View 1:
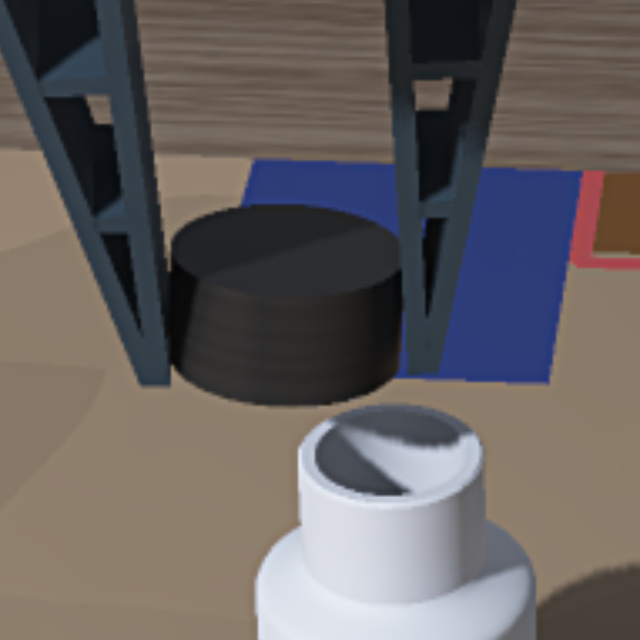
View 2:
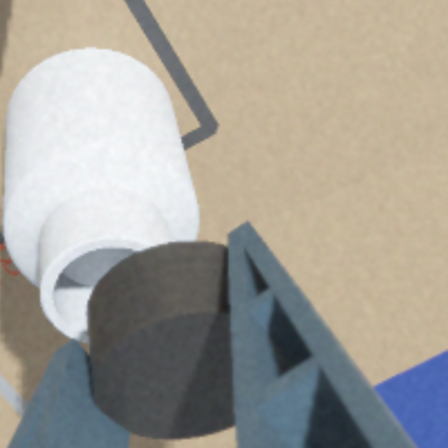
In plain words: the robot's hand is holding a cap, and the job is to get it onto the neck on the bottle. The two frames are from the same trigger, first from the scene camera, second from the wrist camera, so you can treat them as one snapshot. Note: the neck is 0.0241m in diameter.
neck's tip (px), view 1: (390, 452)
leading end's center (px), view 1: (285, 358)
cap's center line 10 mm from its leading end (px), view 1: (287, 285)
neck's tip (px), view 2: (110, 293)
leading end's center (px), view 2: (178, 306)
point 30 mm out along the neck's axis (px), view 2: (125, 416)
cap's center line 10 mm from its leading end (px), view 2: (187, 354)
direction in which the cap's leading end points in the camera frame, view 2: [-0.19, -0.66, 0.73]
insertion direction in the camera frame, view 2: [-0.18, -0.54, 0.82]
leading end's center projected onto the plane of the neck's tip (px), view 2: (167, 250)
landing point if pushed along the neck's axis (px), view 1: (290, 460)
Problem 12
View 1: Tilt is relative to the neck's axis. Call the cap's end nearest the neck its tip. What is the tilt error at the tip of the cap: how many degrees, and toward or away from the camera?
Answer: 8° toward the camera
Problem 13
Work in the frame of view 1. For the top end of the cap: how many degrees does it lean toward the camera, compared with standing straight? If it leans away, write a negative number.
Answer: -8°
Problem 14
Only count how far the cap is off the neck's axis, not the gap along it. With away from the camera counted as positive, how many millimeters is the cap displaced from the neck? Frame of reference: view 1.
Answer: -0.7 mm
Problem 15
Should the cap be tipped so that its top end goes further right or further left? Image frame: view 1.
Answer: left
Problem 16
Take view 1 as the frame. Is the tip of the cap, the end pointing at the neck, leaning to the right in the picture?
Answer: No
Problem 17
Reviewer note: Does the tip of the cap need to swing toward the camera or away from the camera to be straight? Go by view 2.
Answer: The tip needs to swing 9° away from the camera.
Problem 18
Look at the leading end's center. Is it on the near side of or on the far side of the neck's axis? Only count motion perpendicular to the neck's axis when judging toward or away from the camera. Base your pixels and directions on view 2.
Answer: near side
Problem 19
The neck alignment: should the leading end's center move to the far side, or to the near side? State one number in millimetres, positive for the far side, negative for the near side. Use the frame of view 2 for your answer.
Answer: 7.2
